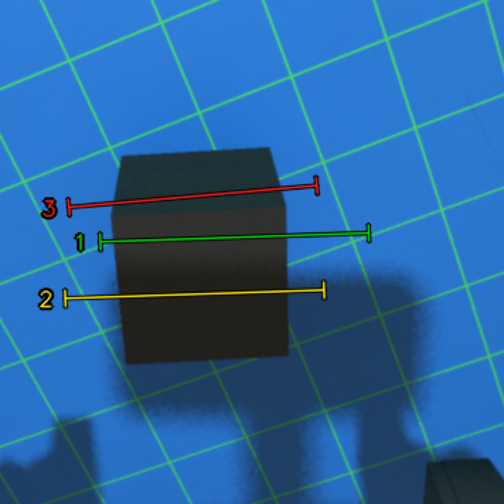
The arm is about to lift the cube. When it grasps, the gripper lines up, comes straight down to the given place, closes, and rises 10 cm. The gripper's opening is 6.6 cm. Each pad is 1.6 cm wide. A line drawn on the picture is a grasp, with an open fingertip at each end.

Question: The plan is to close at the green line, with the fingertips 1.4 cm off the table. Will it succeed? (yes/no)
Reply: yes
